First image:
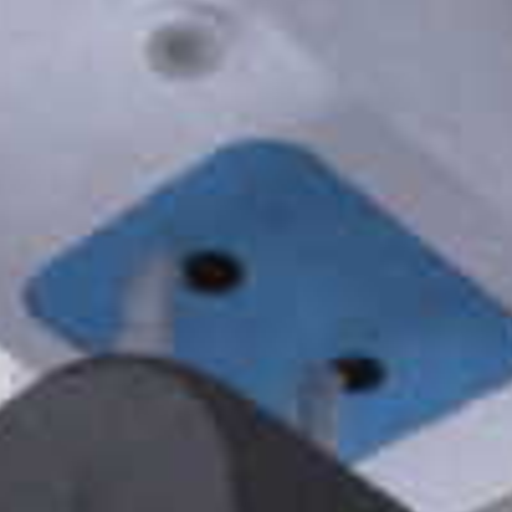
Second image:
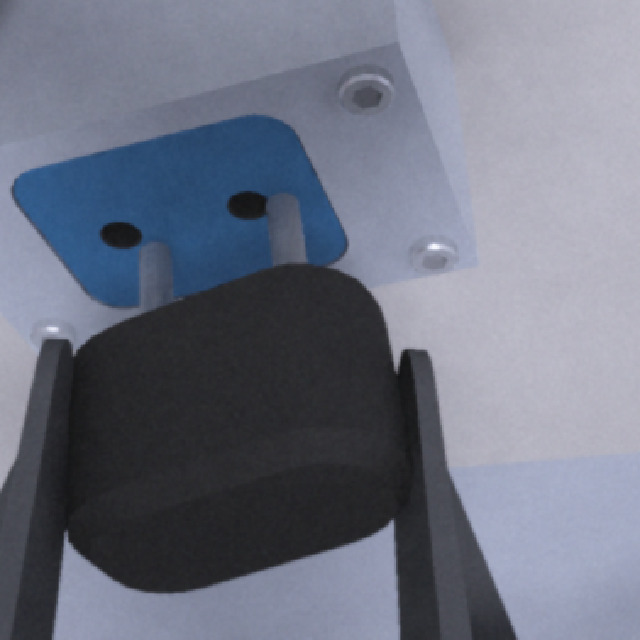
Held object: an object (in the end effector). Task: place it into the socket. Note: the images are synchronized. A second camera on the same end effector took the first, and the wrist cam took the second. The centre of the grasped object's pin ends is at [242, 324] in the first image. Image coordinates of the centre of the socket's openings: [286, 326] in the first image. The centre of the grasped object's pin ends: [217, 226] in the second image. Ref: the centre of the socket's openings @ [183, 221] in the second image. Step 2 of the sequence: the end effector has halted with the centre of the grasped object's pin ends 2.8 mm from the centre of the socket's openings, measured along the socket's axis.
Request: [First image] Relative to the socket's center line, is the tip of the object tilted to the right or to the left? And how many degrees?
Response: right, 4.5°

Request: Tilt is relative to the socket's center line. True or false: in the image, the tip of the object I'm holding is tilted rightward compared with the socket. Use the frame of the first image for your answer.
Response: True

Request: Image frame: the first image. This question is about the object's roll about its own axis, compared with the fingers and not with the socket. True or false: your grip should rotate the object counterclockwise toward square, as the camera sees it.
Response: False

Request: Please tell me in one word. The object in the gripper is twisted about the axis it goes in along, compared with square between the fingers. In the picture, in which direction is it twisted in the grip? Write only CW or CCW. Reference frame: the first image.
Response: CCW

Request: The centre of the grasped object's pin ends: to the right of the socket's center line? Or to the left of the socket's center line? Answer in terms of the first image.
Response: left

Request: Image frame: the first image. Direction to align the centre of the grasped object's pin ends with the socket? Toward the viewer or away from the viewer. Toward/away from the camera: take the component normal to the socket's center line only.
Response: away

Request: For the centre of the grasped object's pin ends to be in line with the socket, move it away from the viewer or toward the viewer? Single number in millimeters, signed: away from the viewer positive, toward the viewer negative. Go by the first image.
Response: +3.5

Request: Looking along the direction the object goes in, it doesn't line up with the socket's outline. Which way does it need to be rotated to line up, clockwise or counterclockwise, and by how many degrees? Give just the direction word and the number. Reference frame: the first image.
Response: clockwise 4.4

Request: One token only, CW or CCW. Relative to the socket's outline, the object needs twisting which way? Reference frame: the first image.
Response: CW

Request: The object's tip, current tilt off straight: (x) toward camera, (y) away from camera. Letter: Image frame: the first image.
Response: y

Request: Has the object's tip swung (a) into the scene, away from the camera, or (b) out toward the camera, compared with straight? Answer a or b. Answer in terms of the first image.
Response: a
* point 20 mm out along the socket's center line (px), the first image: [287, 511]
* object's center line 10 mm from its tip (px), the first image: [231, 409]
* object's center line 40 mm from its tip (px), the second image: [239, 488]
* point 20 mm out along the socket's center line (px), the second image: [174, 341]
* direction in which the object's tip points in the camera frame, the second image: [-0.10, -0.72, 0.68]
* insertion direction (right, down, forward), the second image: [0.01, -0.76, 0.66]
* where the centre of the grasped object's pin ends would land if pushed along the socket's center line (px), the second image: [218, 210]
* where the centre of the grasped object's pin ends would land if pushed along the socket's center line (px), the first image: [242, 300]

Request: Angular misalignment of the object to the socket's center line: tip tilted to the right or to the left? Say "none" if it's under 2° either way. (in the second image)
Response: left
